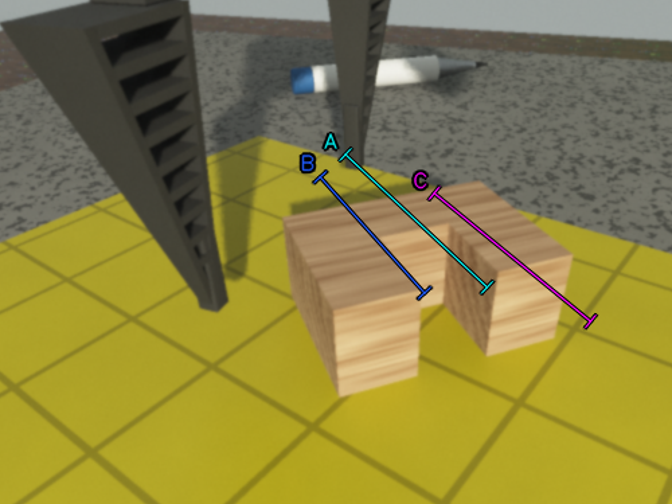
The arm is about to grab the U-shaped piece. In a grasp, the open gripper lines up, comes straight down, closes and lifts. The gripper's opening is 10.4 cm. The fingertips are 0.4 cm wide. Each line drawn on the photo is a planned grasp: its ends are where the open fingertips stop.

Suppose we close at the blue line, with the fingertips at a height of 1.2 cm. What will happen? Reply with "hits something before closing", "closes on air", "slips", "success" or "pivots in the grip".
success
